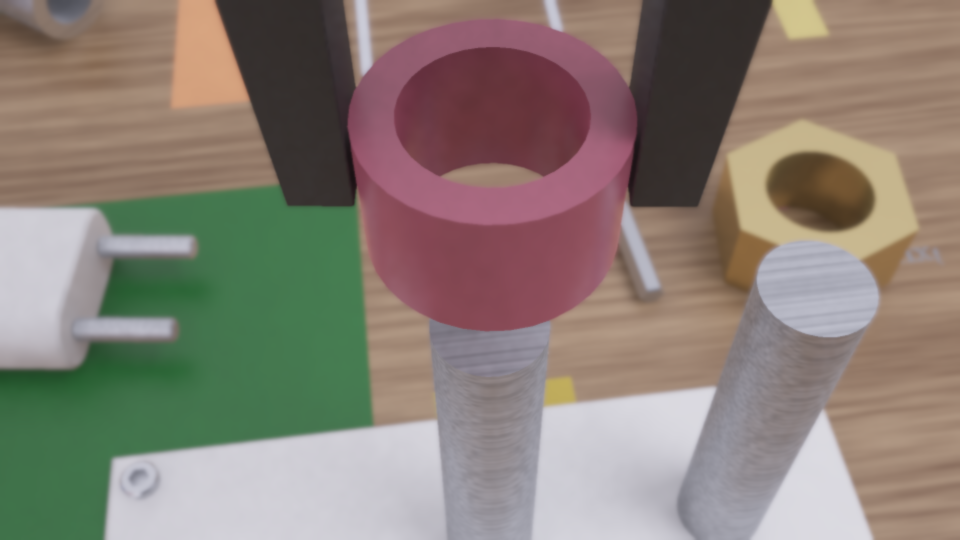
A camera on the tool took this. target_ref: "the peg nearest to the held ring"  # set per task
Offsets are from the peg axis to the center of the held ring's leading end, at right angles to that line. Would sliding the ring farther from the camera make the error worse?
Yes
